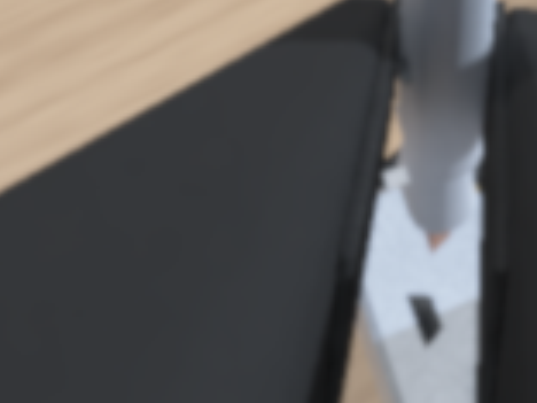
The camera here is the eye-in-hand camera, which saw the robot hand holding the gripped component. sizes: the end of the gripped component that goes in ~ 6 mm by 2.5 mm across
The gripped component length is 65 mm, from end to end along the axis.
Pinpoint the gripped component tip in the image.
[433, 222]
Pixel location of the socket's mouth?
[426, 316]
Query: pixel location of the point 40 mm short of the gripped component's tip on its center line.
[445, 21]
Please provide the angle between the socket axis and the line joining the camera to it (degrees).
15.5°
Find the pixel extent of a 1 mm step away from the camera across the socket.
9.3
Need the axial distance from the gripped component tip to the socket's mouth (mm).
26.2 mm
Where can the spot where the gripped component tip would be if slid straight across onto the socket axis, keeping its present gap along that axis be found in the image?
[435, 238]
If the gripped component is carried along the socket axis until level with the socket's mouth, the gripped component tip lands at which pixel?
[424, 301]
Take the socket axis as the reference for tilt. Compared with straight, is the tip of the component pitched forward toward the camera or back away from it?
The tip is pitched forward toward the camera.
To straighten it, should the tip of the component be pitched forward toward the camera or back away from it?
The tip should be pitched back away from the camera.
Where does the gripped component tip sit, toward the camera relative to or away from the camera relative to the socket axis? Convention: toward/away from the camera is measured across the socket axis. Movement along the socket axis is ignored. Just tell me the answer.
away
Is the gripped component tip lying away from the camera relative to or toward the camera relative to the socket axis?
away
